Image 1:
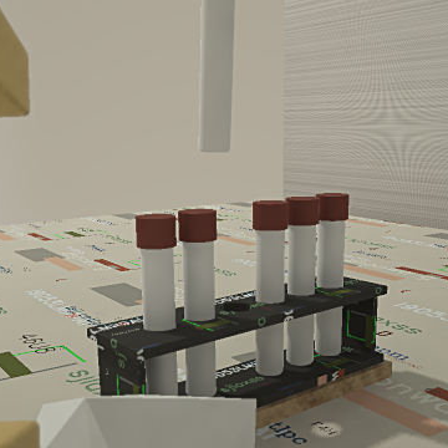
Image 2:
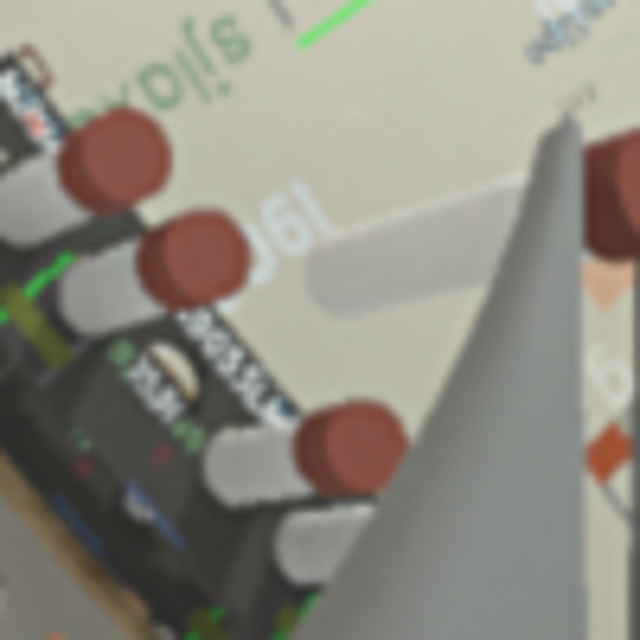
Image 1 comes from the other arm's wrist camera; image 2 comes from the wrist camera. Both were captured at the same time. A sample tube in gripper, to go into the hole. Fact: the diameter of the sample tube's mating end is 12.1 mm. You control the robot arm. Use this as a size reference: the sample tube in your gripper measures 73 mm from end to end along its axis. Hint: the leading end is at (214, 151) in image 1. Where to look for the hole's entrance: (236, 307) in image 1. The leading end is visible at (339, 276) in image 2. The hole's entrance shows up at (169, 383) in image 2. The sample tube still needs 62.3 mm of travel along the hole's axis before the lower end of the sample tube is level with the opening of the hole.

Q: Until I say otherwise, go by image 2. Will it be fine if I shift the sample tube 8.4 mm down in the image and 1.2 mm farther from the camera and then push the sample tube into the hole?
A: Not yet. Swing the sample tube's back end 2° farther from the camera, pivoting on its leading end. Then make that move, and slide it straight in.
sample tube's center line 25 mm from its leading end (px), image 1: (216, 82)
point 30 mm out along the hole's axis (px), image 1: (235, 234)
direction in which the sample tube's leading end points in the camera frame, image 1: [-0.02, 0.96, 0.28]
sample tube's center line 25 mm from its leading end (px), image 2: (434, 251)
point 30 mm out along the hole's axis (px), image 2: (254, 361)
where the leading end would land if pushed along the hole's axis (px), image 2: (148, 337)
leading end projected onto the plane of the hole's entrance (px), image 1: (216, 309)
